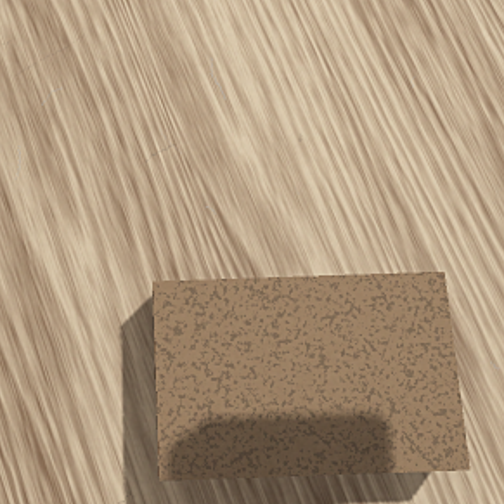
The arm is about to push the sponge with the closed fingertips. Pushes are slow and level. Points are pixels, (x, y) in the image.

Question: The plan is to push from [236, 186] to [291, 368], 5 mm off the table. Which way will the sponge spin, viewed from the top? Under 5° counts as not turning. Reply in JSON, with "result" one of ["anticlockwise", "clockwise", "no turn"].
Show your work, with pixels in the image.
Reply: In the image, it goes mostly down.
The center of mass is at [298, 375]. Projected to the push's height, it's at [293, 376].
The push's line passes through the center of mass.
Pushing down, through the center of mass, slides it with almost no turn.
Answer: {"result": "no turn"}
